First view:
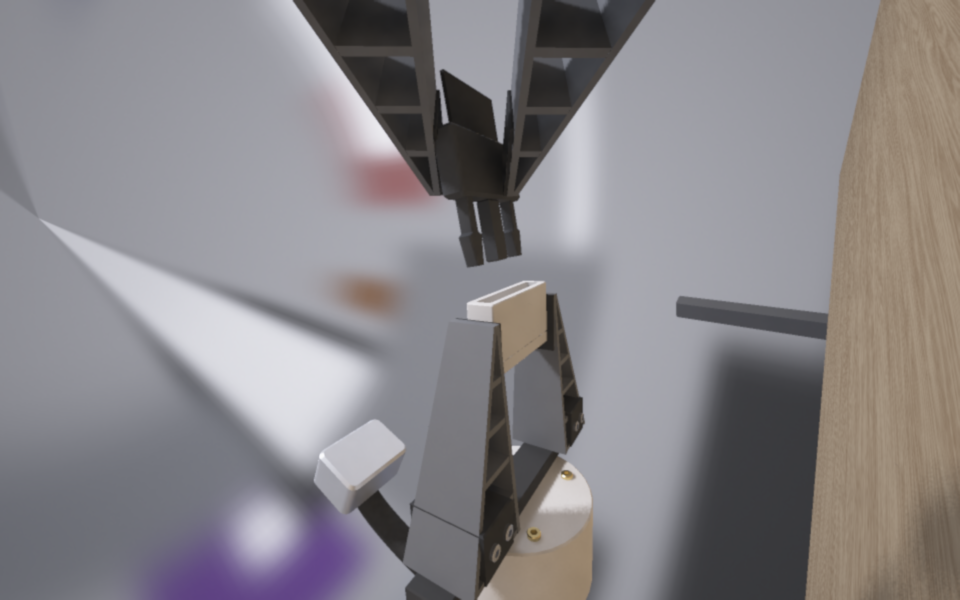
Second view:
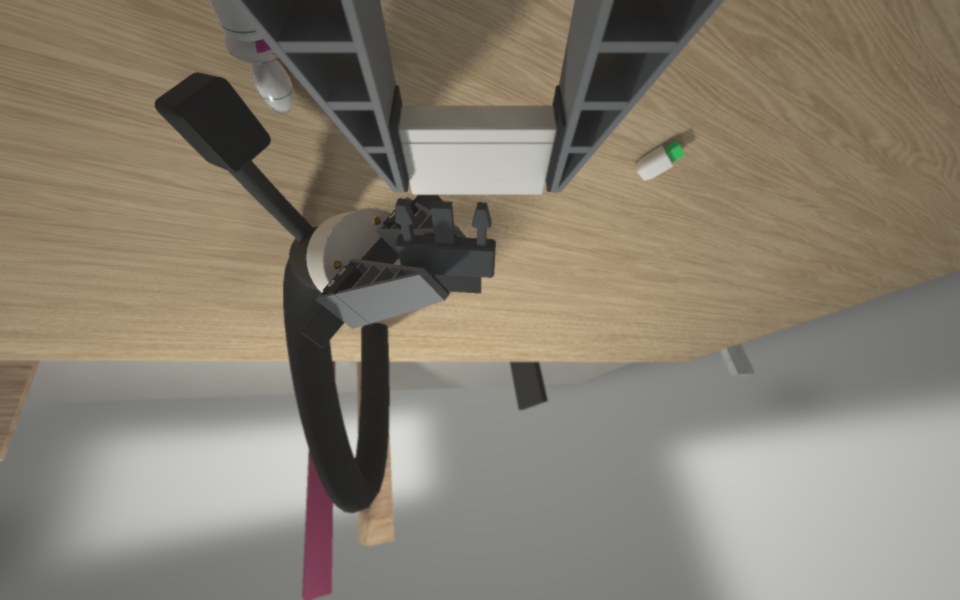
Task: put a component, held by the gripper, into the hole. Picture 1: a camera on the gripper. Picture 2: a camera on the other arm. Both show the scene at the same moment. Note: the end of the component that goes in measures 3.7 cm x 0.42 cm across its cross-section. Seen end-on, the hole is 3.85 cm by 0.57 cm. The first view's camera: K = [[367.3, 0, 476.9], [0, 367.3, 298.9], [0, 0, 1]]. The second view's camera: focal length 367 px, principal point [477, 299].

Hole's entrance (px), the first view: [510, 291]
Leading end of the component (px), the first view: [497, 260]
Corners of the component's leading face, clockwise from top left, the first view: [466, 267], [511, 256], [522, 255], [479, 265]
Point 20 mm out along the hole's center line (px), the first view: [508, 234]
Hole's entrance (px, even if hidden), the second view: [477, 183]
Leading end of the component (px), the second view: [441, 203]
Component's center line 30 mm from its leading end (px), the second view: [447, 259]
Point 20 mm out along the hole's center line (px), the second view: [477, 222]
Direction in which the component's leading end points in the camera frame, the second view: [-0.01, -0.59, -0.81]
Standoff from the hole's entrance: 12.4 mm
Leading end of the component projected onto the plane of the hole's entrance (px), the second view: [438, 178]
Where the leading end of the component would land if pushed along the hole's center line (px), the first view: [499, 299]
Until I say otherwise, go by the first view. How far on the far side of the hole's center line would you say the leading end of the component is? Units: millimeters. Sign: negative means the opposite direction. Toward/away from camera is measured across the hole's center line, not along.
-12.7
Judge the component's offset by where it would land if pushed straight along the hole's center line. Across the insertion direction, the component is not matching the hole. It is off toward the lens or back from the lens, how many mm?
Toward the lens, 12.7 mm.
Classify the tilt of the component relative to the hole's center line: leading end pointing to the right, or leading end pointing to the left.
Right
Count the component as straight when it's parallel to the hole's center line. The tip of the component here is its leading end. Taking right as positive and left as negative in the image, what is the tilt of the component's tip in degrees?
7°
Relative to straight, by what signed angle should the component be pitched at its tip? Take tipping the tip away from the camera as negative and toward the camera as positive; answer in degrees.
-4°
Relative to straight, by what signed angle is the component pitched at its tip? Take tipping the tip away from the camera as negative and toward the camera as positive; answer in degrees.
+4°
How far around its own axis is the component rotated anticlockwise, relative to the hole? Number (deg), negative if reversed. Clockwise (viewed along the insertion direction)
+5
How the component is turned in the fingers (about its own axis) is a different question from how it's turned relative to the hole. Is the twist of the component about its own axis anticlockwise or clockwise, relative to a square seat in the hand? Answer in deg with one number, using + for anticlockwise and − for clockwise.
-29
